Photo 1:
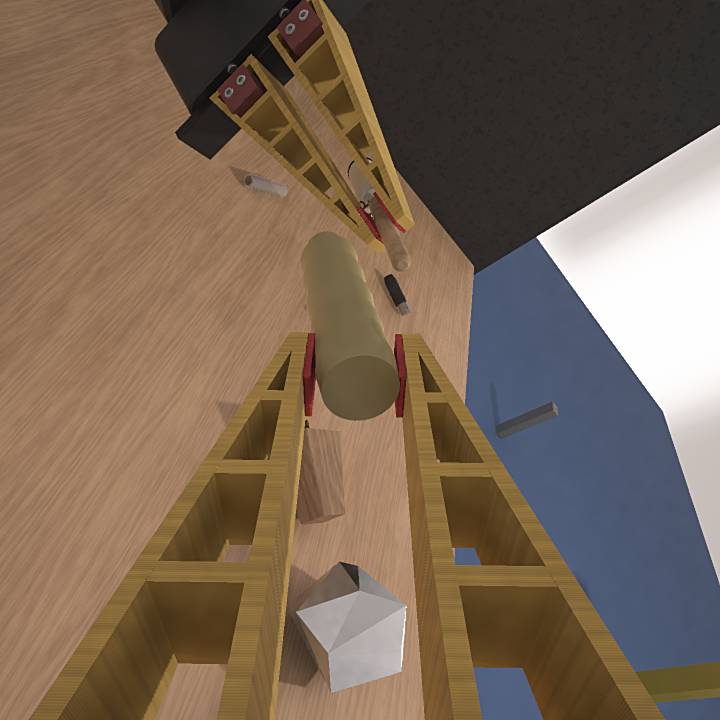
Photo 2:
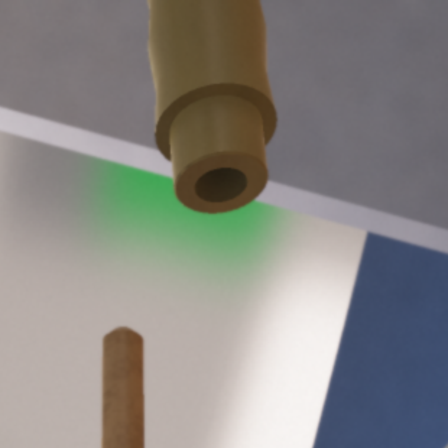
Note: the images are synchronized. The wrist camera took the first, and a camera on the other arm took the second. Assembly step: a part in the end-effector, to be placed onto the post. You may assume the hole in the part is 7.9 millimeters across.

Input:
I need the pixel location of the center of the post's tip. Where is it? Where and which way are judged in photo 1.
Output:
x=402, y=264
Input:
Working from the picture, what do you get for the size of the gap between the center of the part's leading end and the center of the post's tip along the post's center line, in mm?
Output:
8
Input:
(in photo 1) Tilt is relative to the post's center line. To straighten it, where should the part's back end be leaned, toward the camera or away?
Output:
It should be leaned away from the camera.
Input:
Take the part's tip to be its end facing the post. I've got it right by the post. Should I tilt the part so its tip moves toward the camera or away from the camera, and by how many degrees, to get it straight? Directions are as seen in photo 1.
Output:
Tip toward the camera, 5°
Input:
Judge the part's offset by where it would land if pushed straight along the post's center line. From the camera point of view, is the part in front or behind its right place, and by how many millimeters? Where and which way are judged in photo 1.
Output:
In front, 19 mm
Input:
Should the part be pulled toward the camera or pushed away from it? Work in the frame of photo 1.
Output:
pushed
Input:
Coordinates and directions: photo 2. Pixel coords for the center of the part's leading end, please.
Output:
x=220, y=185
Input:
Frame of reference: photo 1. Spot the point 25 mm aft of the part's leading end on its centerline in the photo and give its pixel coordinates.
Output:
x=334, y=281
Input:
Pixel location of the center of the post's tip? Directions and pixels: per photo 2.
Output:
x=123, y=332
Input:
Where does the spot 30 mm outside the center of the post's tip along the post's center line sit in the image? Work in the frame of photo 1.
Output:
x=421, y=308
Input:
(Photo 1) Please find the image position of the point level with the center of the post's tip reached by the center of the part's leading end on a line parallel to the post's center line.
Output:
x=324, y=240
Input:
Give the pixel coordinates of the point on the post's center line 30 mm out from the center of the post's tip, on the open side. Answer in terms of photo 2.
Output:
x=123, y=193
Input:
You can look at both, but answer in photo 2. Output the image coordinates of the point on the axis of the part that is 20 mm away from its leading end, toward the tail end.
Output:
x=210, y=73
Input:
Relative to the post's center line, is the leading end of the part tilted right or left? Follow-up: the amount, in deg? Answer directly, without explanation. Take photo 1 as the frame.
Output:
1° left
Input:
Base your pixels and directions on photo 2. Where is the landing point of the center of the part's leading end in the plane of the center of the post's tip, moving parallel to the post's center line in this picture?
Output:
x=223, y=233
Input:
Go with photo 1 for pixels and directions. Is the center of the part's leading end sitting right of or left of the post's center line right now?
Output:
left
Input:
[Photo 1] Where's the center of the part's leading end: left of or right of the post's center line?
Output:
left
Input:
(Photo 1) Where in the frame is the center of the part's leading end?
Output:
x=326, y=251
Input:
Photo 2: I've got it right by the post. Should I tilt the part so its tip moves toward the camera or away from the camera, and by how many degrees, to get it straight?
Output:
Tip toward the camera, 4°
